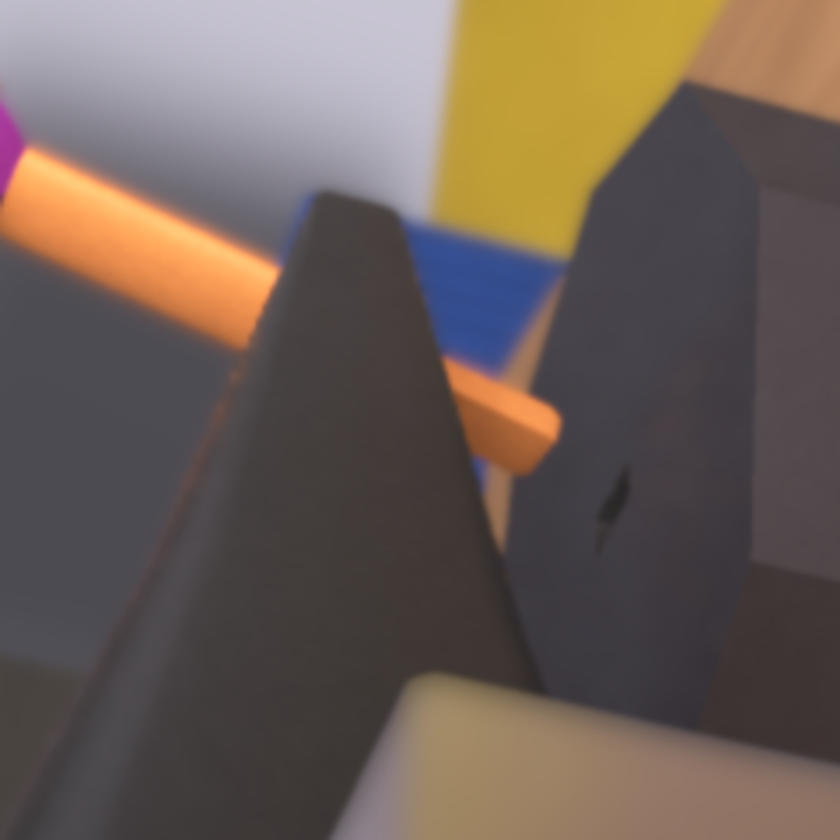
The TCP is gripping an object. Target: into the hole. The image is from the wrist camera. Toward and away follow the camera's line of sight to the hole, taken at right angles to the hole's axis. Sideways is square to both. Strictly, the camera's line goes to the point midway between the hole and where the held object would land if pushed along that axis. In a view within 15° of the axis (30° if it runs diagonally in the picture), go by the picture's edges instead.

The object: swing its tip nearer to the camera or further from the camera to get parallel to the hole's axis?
Further
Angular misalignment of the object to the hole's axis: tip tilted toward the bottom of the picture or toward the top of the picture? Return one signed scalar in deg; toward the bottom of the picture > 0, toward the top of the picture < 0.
11
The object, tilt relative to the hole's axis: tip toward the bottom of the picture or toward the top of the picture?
Down
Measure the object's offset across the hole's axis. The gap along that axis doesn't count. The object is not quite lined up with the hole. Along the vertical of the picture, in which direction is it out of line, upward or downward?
Upward
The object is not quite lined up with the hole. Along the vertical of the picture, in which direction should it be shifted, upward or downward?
Downward
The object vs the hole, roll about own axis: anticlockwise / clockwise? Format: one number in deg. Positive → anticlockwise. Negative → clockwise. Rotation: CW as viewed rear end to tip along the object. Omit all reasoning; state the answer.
-9
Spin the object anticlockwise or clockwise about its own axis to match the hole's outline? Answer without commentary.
Anticlockwise
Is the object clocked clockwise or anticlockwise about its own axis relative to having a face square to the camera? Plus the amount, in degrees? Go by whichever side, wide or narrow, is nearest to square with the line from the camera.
Anticlockwise, 35°
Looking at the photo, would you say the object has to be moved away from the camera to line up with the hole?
No
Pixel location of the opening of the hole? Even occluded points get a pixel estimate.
(611, 509)
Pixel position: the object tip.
(543, 446)
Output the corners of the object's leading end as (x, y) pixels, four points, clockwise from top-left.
(560, 416), (555, 440), (526, 476), (531, 453)
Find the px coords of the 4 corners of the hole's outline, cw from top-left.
(626, 462), (628, 495), (596, 555), (594, 522)
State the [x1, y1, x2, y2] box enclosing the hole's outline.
[594, 462, 628, 555]
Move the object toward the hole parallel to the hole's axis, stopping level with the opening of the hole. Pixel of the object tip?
(605, 462)
